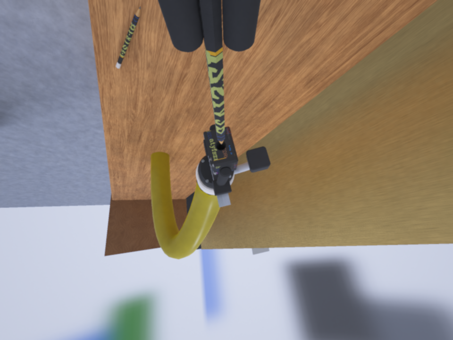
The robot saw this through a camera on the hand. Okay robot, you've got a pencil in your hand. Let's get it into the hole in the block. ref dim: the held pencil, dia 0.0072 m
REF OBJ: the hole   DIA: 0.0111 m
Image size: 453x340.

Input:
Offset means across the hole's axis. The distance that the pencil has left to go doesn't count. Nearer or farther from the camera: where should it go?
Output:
farther

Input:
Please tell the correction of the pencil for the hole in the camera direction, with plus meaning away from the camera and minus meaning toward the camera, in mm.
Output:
+8 mm

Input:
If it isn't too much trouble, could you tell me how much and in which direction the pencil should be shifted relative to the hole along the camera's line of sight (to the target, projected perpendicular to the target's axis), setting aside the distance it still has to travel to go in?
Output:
8 mm away from the camera
